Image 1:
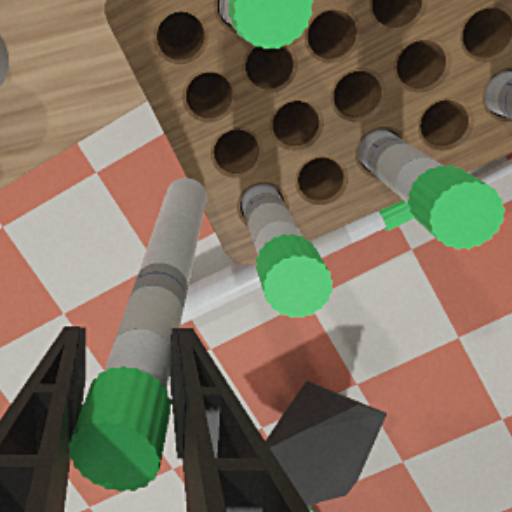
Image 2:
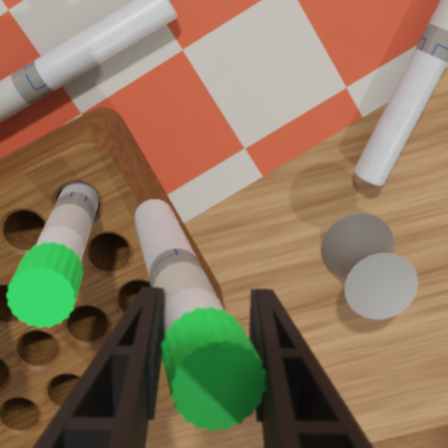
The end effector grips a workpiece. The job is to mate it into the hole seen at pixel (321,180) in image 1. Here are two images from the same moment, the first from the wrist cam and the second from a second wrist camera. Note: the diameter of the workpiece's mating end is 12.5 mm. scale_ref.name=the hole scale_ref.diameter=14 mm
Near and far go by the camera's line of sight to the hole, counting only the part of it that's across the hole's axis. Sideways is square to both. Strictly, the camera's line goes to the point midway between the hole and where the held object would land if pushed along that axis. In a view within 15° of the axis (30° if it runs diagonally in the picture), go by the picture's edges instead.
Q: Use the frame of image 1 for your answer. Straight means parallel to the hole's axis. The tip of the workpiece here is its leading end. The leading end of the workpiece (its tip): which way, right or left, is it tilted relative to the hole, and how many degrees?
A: Right, 10°

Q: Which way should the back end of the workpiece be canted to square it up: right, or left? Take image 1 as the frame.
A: It should be canted right.

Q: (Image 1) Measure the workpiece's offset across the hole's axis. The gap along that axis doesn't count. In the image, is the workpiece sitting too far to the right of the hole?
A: No

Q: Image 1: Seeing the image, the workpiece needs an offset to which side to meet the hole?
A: The right

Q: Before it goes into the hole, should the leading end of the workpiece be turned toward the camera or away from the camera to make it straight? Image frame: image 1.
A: away
